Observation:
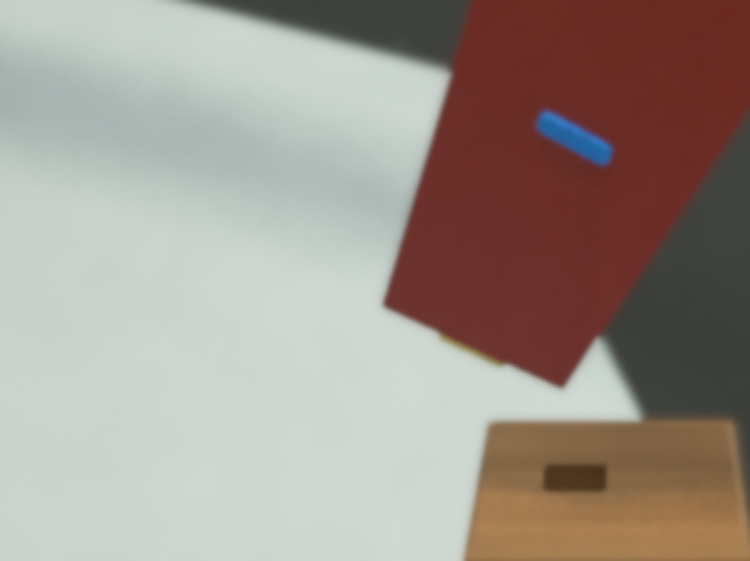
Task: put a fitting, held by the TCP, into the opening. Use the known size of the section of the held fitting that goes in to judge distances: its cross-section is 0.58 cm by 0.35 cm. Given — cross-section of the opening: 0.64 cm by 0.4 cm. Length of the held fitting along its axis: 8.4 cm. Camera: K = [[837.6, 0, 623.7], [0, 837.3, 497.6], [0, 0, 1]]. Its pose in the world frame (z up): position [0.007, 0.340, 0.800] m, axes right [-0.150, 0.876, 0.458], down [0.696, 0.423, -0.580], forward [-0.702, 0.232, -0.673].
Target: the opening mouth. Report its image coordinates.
(575, 477)
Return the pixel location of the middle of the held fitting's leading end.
(476, 340)
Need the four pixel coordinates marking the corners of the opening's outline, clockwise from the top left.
(544, 463), (607, 463), (606, 491), (542, 491)
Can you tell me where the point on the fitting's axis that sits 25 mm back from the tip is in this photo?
(592, 91)
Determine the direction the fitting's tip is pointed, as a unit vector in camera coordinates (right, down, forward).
[-0.42, 0.44, 0.80]
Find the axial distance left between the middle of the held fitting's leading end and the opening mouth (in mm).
18 mm
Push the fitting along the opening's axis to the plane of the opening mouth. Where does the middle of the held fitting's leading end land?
(498, 494)
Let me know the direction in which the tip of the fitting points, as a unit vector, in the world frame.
[-0.20, 0.01, -0.98]
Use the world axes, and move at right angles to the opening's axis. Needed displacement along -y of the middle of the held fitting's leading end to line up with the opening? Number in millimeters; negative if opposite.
-6
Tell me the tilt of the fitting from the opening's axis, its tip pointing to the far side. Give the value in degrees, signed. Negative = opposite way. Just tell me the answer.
20
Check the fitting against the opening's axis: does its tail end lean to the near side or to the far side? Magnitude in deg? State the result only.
near side, 20°
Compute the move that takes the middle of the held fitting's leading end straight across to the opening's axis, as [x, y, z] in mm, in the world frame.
[-3.6, 6.1, 3.2]
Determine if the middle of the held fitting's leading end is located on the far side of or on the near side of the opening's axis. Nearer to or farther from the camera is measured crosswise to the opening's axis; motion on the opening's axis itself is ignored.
near side
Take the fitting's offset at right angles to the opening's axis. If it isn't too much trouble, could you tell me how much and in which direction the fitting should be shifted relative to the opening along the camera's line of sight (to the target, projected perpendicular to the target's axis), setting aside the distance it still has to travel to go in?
1 mm away from the camera
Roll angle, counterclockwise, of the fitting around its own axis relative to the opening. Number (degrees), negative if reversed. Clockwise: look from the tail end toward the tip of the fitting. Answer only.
-9
